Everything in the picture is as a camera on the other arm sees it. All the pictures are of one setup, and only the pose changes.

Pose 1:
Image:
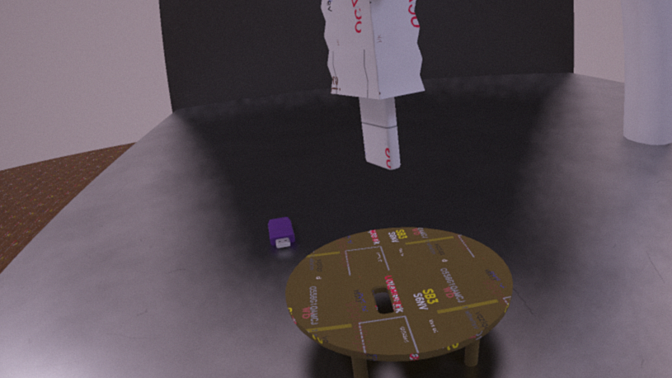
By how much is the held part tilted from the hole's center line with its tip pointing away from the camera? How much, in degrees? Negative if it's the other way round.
0

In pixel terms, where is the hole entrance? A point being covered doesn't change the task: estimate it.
(383, 299)

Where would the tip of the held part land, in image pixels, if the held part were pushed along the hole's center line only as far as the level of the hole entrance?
(391, 299)

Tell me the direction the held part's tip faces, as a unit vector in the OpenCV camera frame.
[0.09, 0.93, 0.36]

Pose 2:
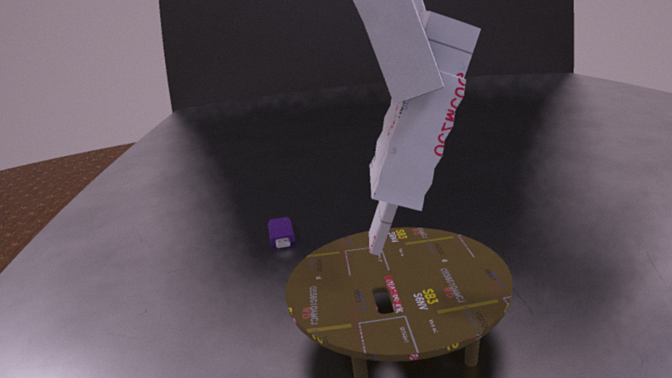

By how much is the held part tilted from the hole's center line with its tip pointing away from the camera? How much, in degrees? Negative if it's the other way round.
4

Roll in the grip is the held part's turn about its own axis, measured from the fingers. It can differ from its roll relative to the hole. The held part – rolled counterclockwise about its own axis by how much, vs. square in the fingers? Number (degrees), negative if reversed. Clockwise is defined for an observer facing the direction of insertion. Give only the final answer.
18

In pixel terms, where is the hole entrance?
(383, 299)

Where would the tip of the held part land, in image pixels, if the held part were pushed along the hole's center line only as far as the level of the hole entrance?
(378, 293)

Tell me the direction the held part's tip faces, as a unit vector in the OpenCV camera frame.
[-0.29, 0.88, 0.38]

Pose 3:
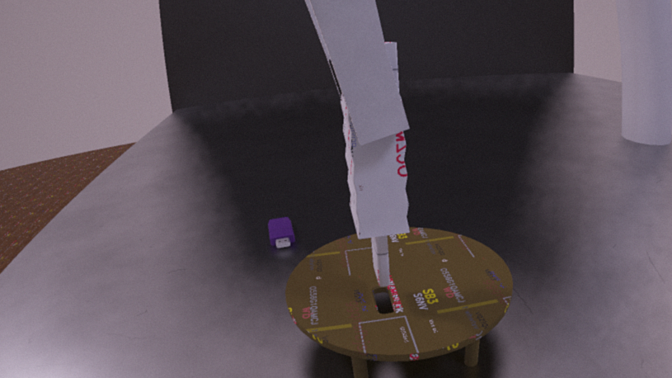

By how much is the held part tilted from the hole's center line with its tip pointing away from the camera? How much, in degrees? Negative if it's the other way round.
0

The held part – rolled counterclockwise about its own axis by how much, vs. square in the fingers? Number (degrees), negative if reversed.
0

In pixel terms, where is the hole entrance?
(383, 299)

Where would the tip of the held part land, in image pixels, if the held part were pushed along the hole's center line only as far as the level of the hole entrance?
(383, 299)

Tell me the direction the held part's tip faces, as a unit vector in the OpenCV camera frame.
[0.06, 0.93, 0.36]

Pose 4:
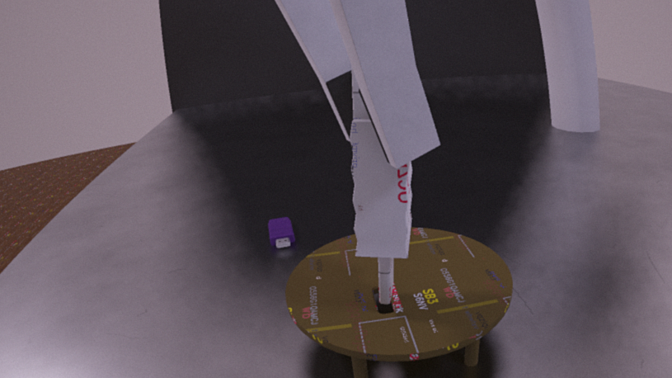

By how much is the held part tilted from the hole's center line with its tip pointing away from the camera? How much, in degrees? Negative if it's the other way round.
1

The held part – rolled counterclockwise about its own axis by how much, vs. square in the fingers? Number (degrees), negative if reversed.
-29

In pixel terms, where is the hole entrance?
(383, 299)

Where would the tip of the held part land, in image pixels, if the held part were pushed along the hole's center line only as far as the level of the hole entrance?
(387, 303)

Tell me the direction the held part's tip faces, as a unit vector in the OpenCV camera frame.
[0.02, 0.93, 0.38]

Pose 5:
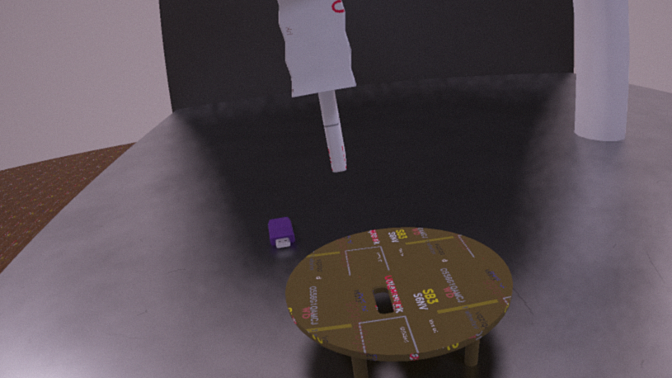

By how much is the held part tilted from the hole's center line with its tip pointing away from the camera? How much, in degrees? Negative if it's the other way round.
0

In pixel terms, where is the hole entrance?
(383, 299)

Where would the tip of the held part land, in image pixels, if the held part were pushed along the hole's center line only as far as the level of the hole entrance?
(356, 321)

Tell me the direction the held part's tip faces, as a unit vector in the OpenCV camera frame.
[0.14, 0.92, 0.37]

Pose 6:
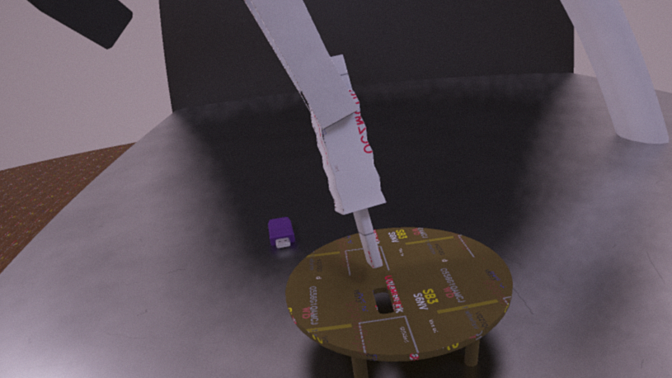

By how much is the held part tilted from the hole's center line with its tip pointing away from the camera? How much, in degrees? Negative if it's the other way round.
-18

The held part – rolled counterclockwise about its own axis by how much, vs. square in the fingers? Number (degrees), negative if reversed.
6

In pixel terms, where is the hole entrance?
(383, 299)

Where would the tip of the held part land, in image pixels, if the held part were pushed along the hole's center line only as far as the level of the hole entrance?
(376, 279)

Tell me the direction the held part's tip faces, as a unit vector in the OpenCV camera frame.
[0.26, 0.96, 0.06]

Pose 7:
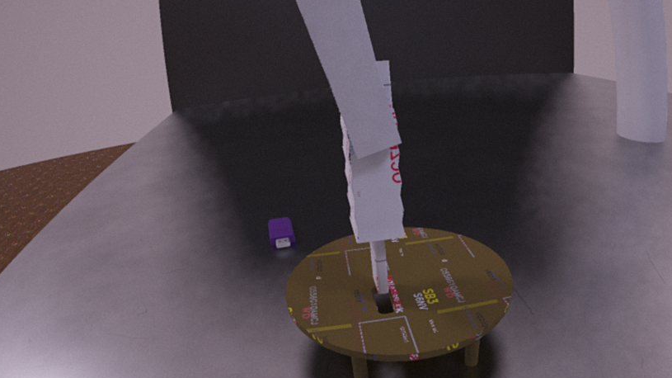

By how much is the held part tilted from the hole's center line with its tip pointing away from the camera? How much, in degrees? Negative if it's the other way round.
-7

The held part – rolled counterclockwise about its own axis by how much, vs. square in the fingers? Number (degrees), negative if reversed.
0

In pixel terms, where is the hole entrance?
(383, 299)

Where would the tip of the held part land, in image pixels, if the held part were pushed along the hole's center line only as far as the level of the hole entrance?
(381, 293)

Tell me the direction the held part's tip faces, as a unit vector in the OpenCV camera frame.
[0.08, 0.97, 0.24]

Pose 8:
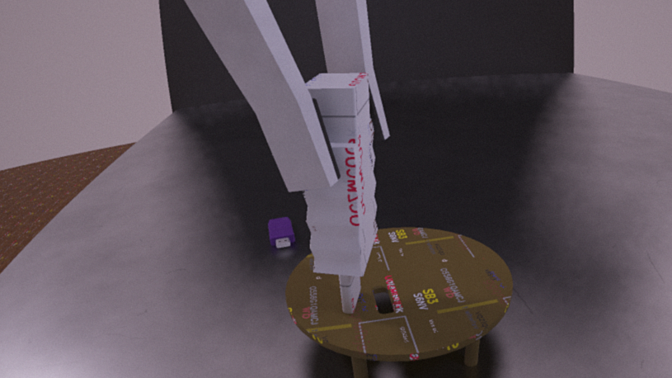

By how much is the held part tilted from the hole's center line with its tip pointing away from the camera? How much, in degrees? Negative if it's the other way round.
6

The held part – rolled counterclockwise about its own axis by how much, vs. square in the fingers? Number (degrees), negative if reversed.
13

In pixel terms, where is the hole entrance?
(383, 299)

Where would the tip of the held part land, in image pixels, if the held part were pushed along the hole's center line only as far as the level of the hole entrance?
(352, 303)

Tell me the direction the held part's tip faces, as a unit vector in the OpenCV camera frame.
[0.02, 0.89, 0.45]
